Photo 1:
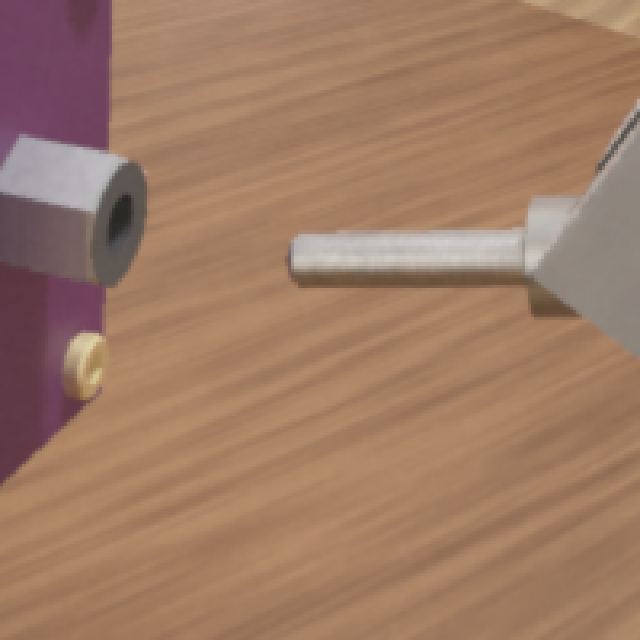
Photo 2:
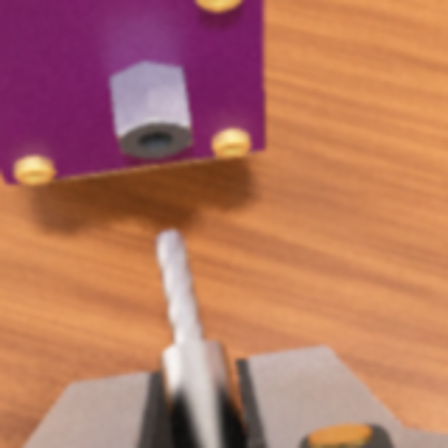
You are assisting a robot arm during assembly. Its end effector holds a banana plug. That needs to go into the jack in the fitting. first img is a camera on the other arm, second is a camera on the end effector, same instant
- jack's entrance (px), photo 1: (120, 224)
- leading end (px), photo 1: (293, 261)
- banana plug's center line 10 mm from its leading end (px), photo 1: (426, 259)
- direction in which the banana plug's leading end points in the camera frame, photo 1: [-0.89, 0.03, 0.45]
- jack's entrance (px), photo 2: (155, 140)
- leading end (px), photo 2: (168, 236)
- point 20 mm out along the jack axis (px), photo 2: (174, 280)
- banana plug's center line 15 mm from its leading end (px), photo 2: (188, 336)
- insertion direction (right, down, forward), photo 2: [-0.16, -0.94, 0.30]
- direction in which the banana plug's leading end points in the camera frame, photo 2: [-0.22, -0.85, 0.48]
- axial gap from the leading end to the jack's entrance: 14 mm
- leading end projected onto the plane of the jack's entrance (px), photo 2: (155, 140)
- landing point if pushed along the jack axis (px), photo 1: (120, 223)
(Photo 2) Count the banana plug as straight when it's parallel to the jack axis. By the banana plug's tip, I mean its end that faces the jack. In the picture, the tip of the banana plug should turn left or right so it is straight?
right
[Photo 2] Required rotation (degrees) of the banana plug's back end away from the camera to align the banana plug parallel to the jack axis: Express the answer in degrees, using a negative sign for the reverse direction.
12
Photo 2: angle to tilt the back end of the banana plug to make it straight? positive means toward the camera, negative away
-12°
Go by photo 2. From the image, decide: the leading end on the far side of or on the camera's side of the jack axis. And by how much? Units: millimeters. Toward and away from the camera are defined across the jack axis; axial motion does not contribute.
0 mm
